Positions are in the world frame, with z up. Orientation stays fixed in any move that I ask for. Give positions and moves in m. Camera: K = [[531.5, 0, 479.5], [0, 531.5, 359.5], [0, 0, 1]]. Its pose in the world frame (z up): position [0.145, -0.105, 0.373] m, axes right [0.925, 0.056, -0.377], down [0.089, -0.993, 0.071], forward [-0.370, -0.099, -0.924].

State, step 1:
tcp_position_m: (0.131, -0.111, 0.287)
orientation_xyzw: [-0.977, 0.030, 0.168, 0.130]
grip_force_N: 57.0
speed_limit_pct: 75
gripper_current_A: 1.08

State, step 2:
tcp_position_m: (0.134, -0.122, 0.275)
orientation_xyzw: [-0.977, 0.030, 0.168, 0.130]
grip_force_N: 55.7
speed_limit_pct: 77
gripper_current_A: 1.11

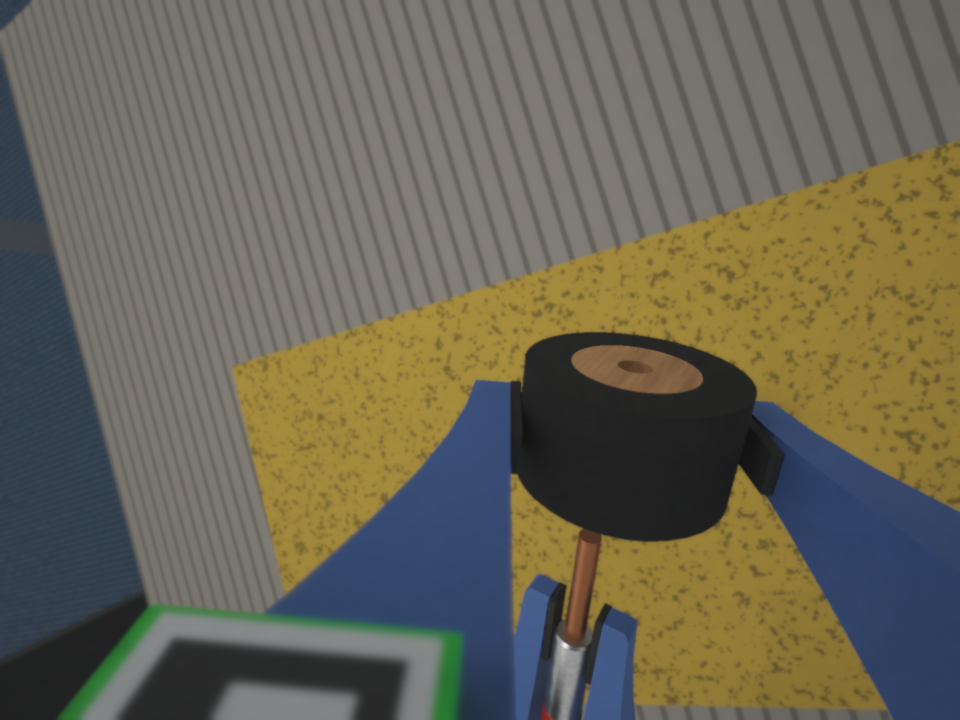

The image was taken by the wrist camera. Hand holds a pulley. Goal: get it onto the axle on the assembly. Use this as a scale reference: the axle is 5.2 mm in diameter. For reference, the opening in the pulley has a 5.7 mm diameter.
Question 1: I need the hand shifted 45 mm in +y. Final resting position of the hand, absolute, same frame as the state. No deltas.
(0.134, -0.077, 0.275)
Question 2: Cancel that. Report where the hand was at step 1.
(0.131, -0.111, 0.287)
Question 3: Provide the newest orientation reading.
[-0.977, 0.030, 0.168, 0.130]
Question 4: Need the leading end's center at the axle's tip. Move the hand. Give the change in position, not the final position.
(-0.007, -0.021, -0.023)
